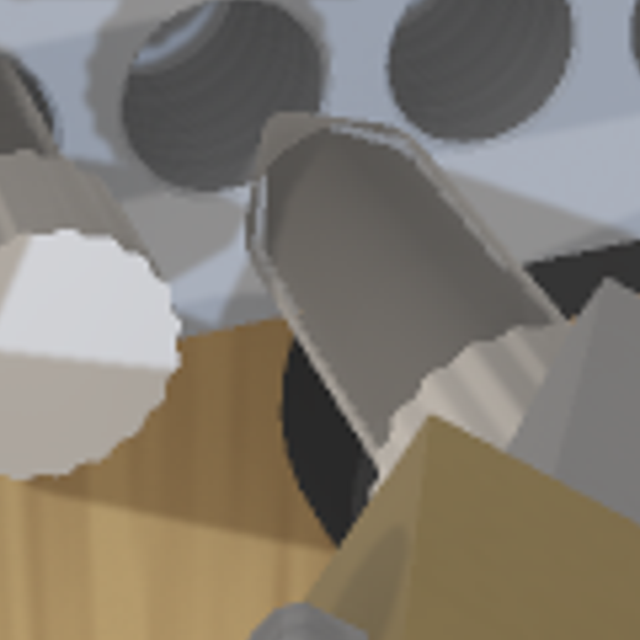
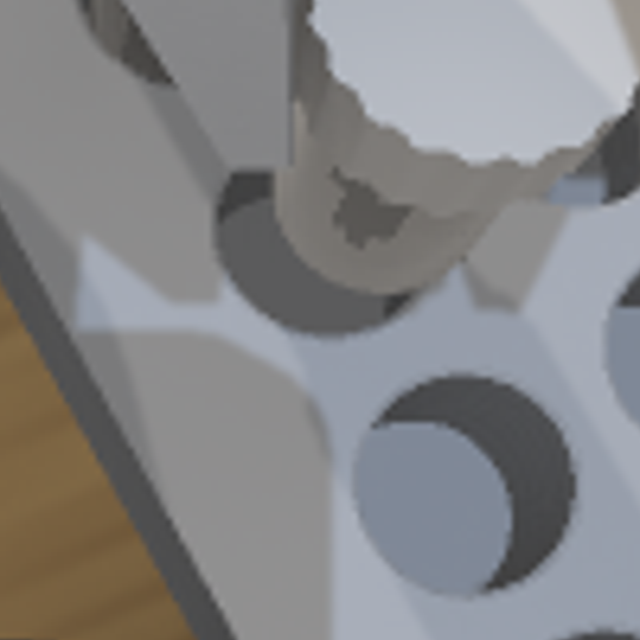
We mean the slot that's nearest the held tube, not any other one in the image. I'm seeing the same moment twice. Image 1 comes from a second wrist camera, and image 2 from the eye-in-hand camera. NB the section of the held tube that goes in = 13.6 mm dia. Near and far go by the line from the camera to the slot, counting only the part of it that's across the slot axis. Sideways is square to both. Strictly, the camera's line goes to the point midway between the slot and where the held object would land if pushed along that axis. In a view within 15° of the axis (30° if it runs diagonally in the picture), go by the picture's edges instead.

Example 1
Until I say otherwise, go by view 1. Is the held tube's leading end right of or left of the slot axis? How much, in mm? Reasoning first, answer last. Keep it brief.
Tip at [284, 132], slot at [226, 99]
Gap along the axis ≈ 6.8 mm
Pushed straight in, it lands at [254, 93]
Its miss has a component of 26.0 px right
Scale that way ≈ 13.87 px/mm
Offset = 26.0 / 13.87 = 1.9 mm
=> 1.9 mm right

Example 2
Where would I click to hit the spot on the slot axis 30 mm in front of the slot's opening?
[377, 302]

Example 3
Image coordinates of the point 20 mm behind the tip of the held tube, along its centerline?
[387, 275]

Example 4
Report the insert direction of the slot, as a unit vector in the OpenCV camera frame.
[-0.42, -0.53, 0.73]

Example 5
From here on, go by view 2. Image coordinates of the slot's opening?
[327, 226]

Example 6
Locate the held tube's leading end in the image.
[357, 231]

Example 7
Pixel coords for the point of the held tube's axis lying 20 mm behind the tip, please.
[398, 155]

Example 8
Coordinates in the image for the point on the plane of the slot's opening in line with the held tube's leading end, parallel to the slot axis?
[343, 252]
